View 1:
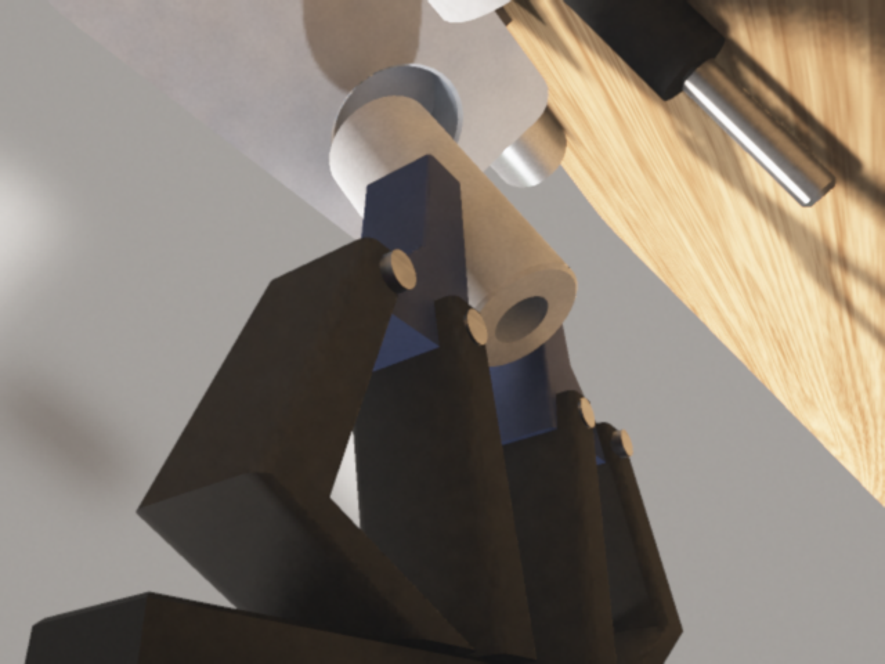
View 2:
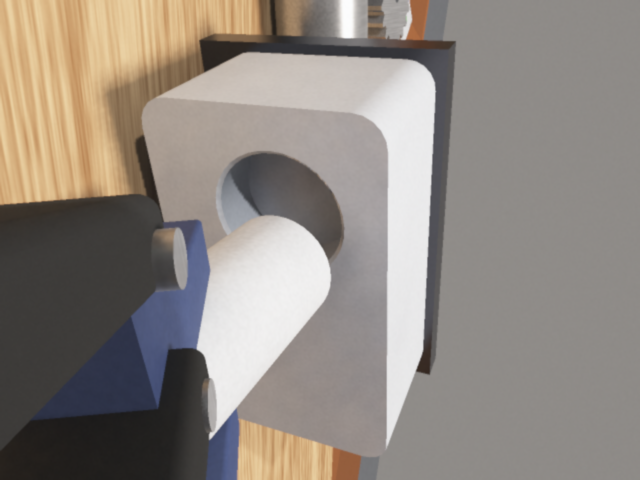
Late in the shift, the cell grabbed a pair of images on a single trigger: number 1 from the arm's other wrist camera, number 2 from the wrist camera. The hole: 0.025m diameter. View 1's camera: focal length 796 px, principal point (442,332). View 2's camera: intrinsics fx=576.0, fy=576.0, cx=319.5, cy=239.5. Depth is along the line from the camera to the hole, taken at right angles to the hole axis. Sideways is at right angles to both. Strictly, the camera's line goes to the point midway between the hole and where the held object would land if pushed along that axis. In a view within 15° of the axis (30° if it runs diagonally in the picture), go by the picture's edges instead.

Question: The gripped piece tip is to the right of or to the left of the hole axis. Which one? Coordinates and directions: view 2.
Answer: Right
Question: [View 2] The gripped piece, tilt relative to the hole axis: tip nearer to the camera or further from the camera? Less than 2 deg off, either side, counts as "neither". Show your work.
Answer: If it were straight, the gripped piece would be seen about 44° from end-on
It's seen about 38° from end-on
Its tail end leans 44 - 38 = 6° nearer to the camera, so its tip points further from the camera
=> Further
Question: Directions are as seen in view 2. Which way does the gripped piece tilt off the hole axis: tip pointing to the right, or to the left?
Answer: Right
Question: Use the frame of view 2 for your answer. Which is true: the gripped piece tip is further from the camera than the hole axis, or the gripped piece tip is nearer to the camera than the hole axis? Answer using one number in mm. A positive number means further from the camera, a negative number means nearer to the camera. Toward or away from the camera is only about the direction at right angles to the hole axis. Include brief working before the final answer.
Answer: View 2: tip at (278,267), hole at (277,217)
View 1: tip at (382,147), hole at (398,132)
Let g be the gap along the axis, d the offset away from view 2's camera, and s the offset to the right in view 2
s ≈ 6.2 mm
In view 2 it looks 6.5 mm out along the axis: 0.64 g + 0.76 d - 0.03 s = 6.5
In view 1 it looks 0.1 mm out along the axis: 0.58 g - 0.68 d - 0.45 s = 0.1
Solving: g = 7.7 mm, d = 2.3 mm
=> +2.3
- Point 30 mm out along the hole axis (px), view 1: (468,218)
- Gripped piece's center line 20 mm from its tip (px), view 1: (437,215)
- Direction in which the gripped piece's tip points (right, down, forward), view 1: [-0.48, -0.68, 0.56]
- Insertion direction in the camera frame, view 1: [-0.41, -0.63, 0.66]
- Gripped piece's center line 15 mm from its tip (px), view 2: (235,307)
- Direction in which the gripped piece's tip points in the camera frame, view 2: [0.39, -0.38, 0.84]
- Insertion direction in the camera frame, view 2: [0.38, -0.50, 0.78]
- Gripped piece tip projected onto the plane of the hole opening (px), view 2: (296,246)
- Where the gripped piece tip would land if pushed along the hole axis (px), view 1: (367,127)
